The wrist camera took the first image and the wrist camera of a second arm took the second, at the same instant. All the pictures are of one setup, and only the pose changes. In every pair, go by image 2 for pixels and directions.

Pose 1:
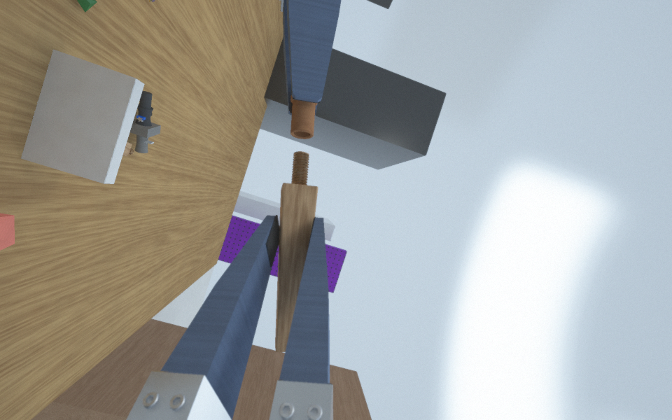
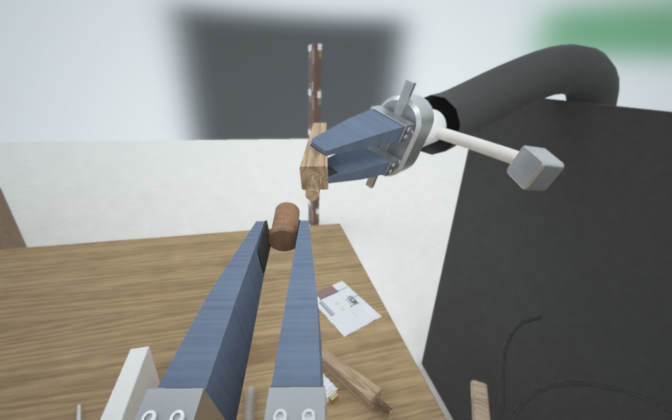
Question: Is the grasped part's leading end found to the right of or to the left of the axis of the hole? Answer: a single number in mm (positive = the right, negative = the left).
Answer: +15

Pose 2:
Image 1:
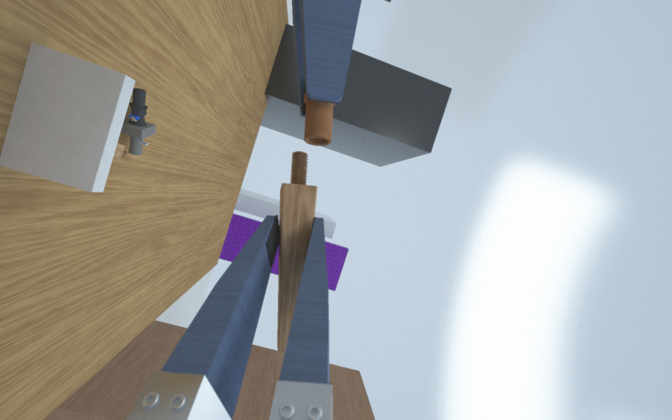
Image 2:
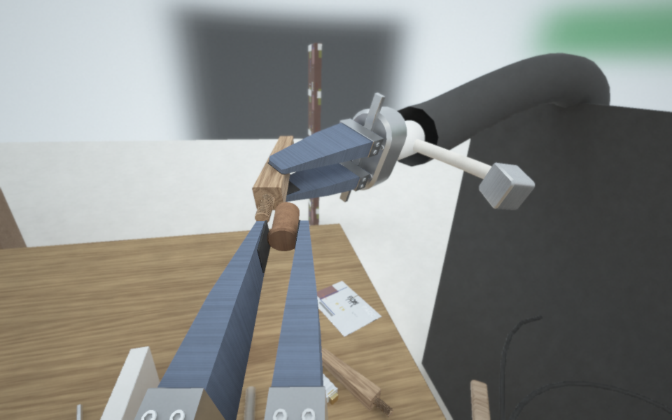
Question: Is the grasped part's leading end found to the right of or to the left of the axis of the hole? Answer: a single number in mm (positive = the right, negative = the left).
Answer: -15

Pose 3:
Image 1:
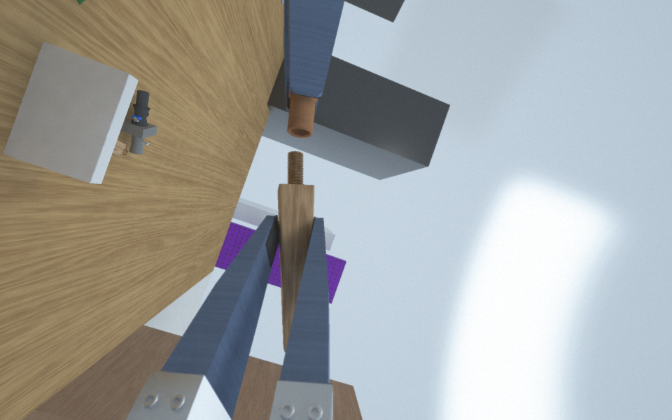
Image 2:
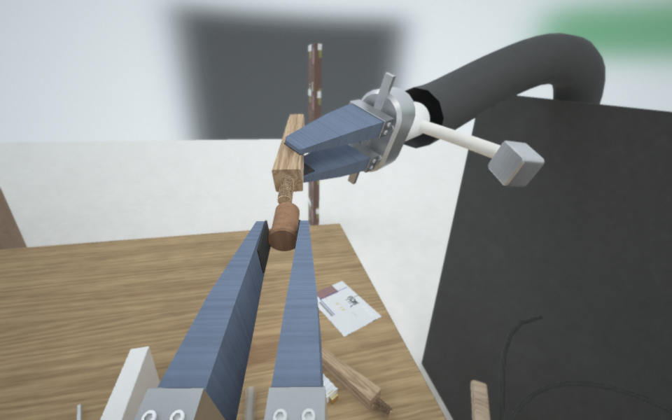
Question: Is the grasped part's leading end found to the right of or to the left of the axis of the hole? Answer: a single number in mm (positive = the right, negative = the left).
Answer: -3

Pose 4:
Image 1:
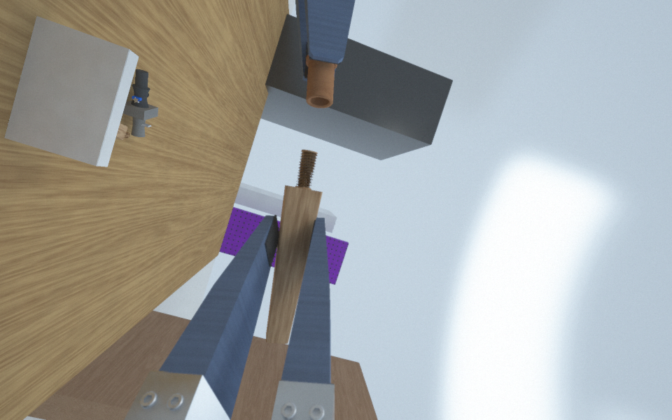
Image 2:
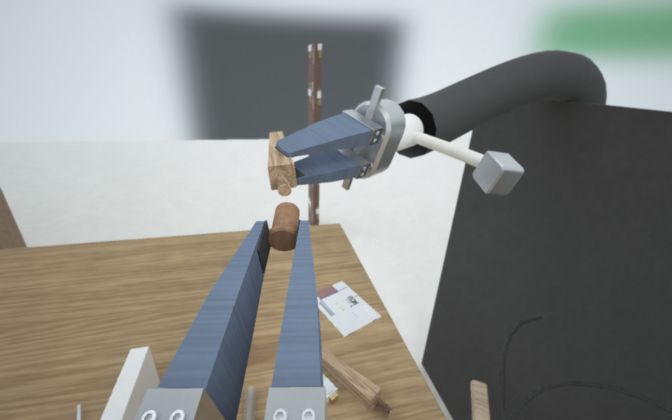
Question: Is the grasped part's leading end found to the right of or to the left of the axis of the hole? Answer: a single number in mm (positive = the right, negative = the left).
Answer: -4

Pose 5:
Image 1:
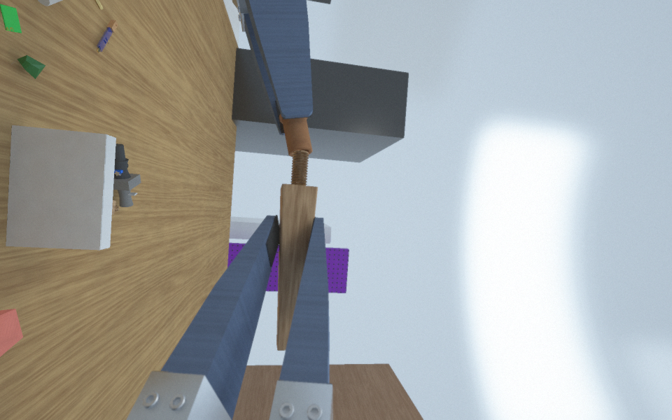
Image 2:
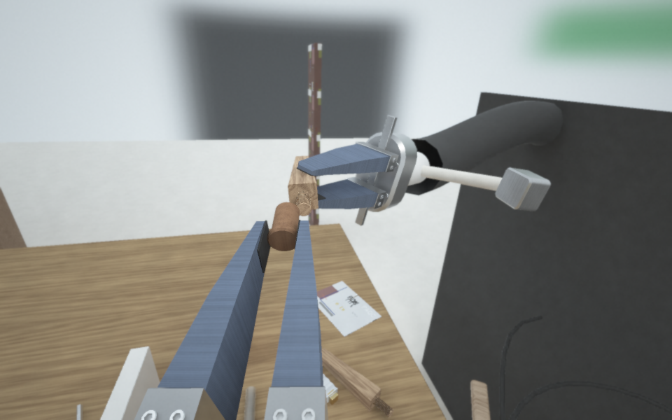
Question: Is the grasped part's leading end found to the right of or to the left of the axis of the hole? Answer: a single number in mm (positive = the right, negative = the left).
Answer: +10

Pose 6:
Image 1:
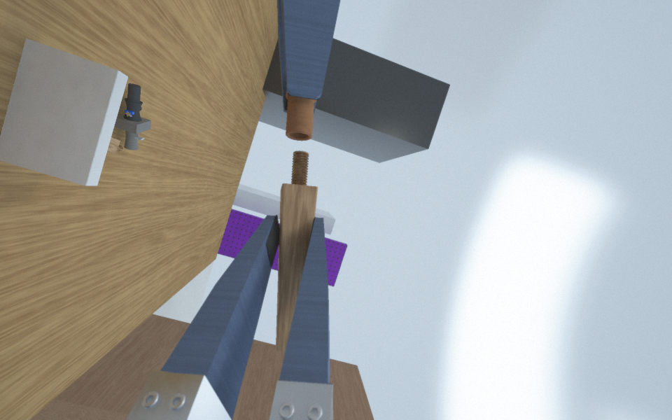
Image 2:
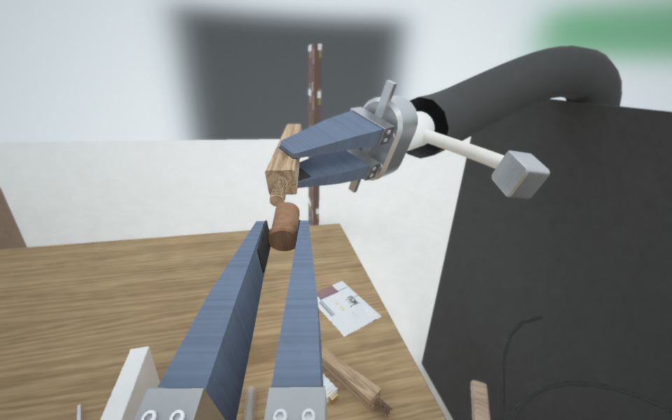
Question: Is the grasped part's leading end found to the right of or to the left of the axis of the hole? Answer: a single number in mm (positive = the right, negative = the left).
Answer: -8
